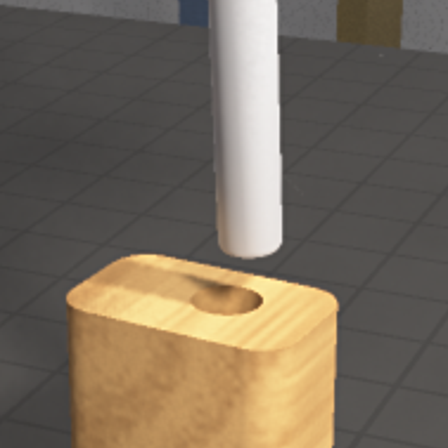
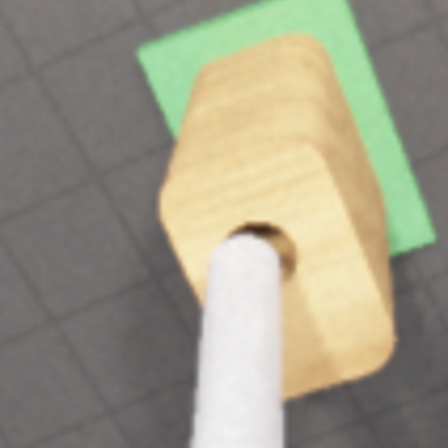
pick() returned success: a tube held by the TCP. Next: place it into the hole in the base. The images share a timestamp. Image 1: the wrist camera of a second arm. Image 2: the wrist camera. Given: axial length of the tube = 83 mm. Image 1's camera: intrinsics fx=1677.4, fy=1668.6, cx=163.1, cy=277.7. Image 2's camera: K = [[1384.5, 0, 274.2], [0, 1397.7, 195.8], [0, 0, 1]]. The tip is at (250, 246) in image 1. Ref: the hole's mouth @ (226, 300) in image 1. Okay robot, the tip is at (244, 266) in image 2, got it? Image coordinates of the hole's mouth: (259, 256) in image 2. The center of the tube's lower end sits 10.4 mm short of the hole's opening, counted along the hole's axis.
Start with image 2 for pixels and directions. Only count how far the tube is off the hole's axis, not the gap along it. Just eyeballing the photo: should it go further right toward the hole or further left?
It should go further right.

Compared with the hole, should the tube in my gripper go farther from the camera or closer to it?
It should go farther from the camera.

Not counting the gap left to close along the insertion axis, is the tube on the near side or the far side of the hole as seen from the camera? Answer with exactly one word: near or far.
near

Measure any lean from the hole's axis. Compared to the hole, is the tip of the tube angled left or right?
Left.

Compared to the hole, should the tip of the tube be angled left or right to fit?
Right.

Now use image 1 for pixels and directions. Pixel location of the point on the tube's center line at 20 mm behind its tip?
(246, 128)

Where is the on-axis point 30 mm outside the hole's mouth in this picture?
(227, 126)

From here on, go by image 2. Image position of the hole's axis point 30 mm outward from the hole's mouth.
(246, 361)

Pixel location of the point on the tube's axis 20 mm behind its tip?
(241, 338)

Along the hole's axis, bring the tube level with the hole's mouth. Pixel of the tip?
(248, 233)

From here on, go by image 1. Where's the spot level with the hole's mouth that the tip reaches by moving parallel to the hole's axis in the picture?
(249, 305)
